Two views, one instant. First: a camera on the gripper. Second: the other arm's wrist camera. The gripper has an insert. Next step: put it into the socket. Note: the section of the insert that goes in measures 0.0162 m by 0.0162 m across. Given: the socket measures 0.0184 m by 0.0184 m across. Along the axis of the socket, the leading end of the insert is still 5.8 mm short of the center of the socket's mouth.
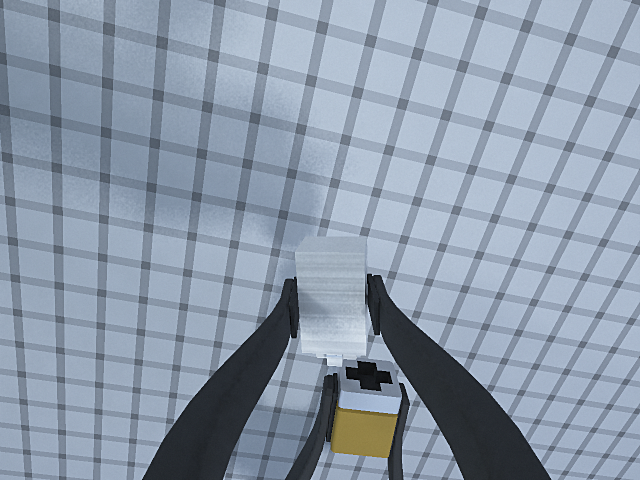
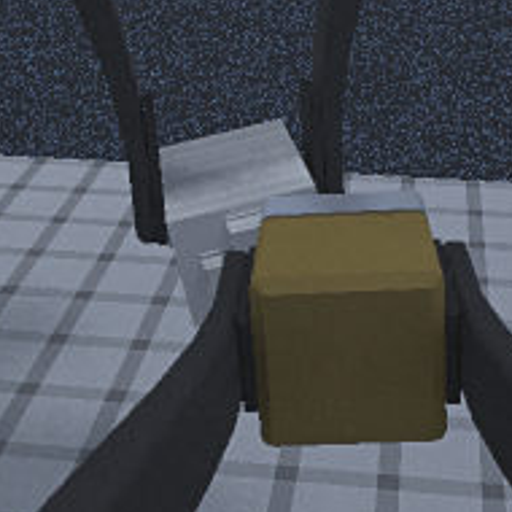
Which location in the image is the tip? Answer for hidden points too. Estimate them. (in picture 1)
(337, 354)
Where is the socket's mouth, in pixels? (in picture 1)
(368, 375)
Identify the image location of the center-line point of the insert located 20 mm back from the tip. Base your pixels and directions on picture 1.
(335, 309)
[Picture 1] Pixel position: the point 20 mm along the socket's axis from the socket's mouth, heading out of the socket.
(377, 331)
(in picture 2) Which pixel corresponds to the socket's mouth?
(345, 267)
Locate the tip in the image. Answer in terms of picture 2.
(258, 273)
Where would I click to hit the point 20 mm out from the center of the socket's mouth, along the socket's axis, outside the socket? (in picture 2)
(343, 219)
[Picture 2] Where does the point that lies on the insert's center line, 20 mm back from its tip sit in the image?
(245, 227)
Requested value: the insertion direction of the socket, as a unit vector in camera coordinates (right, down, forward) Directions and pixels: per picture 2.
[-0.03, 0.30, -0.95]
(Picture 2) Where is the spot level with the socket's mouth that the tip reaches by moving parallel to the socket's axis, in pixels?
(256, 289)
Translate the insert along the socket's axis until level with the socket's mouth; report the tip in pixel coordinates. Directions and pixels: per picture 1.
(335, 367)
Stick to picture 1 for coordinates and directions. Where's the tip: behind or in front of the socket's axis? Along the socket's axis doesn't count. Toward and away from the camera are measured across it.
behind
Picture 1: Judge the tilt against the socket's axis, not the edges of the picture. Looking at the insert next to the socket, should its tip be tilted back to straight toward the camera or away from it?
Its tip should be tilted back toward the camera.
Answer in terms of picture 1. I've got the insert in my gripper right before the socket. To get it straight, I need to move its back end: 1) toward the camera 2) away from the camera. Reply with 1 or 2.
2
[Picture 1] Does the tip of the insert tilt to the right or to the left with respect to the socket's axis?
right
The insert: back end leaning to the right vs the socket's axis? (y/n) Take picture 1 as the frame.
no
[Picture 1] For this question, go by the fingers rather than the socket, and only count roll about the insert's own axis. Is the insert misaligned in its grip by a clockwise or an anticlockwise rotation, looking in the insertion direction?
Clockwise
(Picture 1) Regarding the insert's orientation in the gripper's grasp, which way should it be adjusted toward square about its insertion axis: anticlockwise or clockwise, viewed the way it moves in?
Anticlockwise
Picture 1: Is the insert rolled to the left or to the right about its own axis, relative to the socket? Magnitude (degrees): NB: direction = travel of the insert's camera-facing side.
8.4° left
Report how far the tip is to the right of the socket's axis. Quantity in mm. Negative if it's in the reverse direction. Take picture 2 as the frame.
-13.1
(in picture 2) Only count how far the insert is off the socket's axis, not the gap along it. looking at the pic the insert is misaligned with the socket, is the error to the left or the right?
to the left
